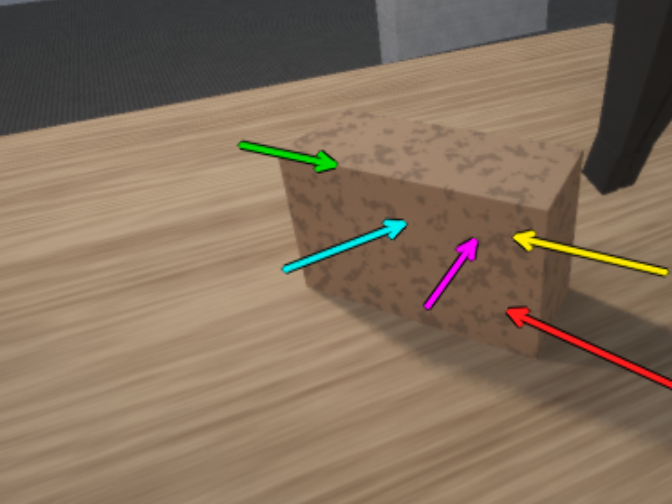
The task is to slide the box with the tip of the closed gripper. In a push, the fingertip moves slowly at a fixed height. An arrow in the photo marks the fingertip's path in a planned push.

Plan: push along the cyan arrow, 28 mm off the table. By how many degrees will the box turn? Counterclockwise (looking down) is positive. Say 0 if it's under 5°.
-18
